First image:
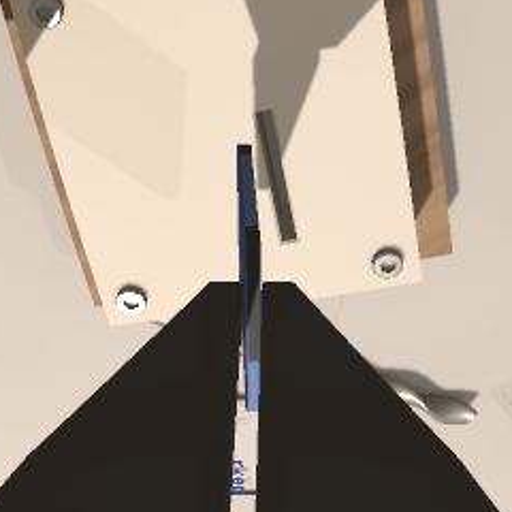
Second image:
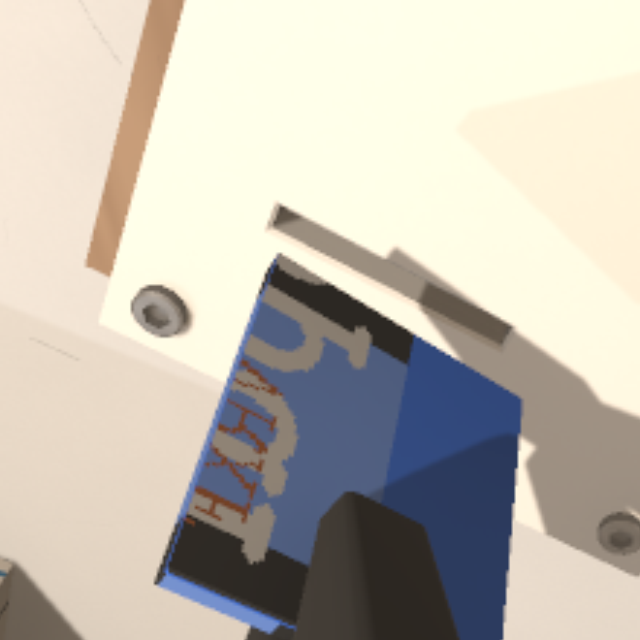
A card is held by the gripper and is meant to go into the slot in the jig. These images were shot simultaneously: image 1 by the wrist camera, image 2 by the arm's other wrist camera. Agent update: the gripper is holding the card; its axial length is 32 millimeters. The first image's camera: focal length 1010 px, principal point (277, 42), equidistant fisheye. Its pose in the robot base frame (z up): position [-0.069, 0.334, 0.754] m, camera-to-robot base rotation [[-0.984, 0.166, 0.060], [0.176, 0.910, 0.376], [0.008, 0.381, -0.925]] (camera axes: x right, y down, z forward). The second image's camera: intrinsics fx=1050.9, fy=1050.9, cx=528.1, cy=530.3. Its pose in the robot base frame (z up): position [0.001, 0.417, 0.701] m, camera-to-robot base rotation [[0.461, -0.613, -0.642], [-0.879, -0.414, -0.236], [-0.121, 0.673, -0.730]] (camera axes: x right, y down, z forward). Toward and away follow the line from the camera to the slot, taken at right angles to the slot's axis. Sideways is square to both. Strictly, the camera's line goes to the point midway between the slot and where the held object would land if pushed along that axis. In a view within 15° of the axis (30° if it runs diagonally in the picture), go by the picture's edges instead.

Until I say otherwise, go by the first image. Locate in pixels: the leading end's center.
(244, 219)
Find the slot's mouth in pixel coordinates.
(276, 179)
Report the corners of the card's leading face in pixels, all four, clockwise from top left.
(236, 144), (251, 143), (253, 289), (239, 290)
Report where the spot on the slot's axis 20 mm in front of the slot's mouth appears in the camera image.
(277, 248)
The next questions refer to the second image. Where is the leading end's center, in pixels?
(401, 336)
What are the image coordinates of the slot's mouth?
(393, 280)
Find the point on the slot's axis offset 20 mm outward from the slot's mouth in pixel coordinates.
(341, 401)
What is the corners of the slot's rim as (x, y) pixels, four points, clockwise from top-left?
(279, 207), (512, 328), (500, 348), (270, 229)
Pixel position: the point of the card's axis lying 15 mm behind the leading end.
(375, 464)
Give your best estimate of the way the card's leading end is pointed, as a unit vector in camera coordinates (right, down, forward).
[0.05, -0.76, 0.65]
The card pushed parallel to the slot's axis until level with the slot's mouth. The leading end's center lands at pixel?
(433, 254)
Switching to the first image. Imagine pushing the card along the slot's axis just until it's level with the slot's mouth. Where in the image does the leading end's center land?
(246, 171)
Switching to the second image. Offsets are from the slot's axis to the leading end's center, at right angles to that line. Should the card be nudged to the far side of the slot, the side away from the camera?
Yes
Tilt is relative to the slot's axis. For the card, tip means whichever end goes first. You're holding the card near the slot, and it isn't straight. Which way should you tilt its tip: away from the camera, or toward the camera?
away
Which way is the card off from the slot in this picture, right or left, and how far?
Right, 2.5 mm
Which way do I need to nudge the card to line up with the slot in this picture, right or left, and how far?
Left, 2.5 mm
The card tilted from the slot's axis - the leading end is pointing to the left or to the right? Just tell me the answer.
Left
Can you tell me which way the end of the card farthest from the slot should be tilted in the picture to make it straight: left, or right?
Left
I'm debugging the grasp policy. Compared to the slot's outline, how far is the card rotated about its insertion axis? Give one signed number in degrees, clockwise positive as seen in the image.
10°
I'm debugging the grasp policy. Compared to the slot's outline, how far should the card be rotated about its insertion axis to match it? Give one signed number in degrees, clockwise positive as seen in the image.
-10°
